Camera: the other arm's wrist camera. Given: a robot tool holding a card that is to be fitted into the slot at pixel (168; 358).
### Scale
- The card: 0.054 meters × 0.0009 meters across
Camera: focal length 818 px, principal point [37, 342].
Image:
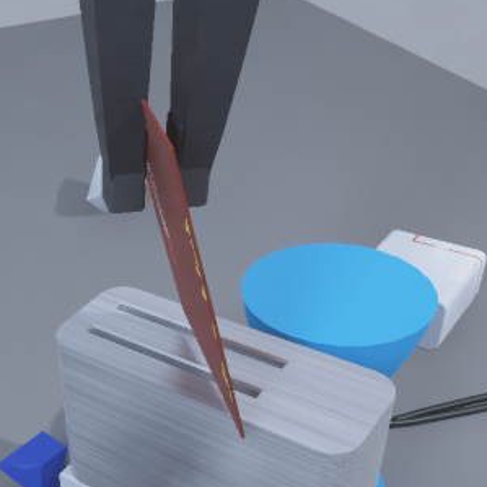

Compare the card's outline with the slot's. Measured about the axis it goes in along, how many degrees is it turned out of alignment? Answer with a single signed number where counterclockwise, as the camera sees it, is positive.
-43 degrees
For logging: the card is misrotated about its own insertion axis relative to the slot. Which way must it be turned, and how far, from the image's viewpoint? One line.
counterclockwise 43 degrees
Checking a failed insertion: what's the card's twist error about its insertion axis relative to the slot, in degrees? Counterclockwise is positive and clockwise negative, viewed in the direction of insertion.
-43°
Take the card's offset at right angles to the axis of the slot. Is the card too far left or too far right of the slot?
right
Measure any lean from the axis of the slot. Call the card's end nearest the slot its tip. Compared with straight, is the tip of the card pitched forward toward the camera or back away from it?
The tip is pitched back away from the camera.
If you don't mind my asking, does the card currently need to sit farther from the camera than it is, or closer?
farther
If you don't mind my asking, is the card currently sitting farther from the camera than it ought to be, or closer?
closer
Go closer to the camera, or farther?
Farther.
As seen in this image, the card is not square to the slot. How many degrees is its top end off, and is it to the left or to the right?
12 degrees, to the left
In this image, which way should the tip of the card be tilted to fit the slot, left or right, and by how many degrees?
Left, 12 degrees
